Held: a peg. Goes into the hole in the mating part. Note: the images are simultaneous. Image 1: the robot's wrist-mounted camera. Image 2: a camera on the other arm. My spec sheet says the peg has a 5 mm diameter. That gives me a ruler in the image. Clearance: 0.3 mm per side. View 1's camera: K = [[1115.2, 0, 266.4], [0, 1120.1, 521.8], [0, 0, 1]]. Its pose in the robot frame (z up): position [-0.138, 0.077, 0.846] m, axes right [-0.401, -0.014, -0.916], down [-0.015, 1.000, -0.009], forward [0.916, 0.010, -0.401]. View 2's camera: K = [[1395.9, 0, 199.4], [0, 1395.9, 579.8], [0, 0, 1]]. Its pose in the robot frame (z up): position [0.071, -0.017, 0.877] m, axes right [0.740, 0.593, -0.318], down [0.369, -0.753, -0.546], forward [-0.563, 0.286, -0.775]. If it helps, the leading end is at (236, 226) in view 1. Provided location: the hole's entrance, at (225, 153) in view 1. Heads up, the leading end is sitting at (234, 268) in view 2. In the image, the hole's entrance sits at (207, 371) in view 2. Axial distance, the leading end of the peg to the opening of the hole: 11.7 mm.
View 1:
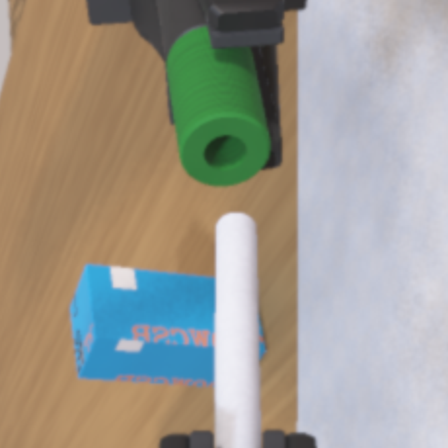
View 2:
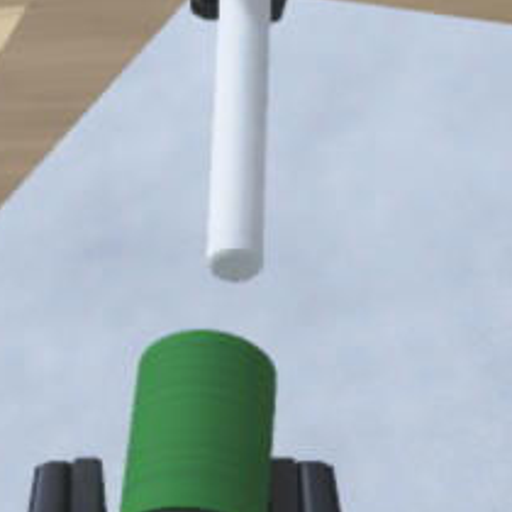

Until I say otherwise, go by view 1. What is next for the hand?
Tilt the peg's rear end 7 degrees right and 3 degrees away from the camera, pivoting on its leading end. Move the peg 1.5 mm toward the camera. Then slide it straight in.
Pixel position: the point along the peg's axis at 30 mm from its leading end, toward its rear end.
(237, 413)
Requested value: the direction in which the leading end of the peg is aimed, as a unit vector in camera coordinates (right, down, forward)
[-0.02, -0.84, 0.55]
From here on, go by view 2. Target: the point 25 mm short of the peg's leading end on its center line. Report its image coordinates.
(243, 53)
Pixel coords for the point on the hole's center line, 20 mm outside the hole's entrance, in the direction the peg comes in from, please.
(224, 200)
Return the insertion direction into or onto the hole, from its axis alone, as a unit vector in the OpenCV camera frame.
[-0.08, 0.87, -0.49]
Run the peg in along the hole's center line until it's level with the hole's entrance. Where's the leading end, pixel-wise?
(225, 372)
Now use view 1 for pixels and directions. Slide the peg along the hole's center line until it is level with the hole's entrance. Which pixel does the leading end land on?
(225, 162)
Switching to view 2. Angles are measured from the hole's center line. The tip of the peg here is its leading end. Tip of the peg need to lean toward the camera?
Yes
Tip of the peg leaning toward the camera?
No
